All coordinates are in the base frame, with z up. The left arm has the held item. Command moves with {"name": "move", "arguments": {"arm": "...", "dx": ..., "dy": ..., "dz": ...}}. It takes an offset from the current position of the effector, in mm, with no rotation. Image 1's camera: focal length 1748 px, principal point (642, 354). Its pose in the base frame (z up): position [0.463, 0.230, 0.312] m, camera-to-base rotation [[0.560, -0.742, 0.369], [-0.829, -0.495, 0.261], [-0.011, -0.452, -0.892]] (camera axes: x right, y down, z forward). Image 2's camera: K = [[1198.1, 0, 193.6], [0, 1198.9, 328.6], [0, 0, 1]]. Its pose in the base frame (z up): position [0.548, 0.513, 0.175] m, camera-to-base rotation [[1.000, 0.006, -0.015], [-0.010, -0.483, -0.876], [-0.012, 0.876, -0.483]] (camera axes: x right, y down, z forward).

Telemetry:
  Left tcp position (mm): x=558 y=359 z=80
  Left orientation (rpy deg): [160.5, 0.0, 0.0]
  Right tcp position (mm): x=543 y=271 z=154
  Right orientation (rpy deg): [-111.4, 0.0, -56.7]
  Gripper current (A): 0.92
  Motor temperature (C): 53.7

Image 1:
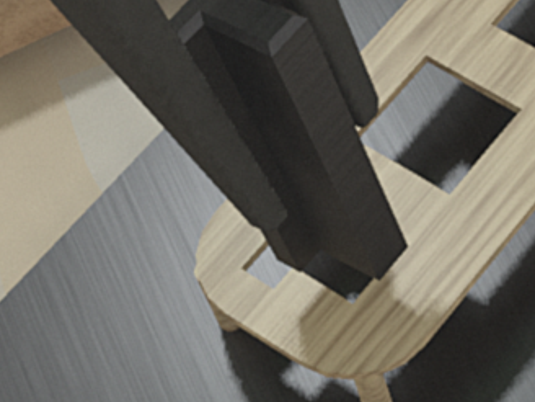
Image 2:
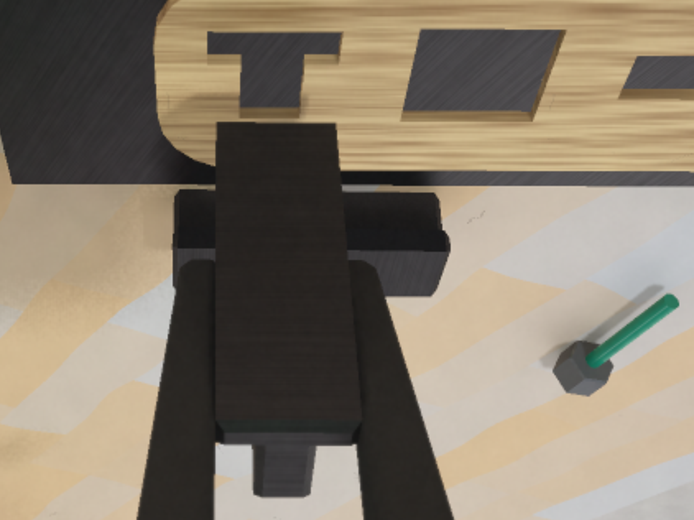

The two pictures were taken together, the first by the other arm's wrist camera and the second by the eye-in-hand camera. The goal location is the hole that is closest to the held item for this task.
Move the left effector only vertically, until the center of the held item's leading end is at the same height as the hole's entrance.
{"name": "move", "arguments": {"arm": "left", "dx": 0, "dy": 0, "dz": -10}}
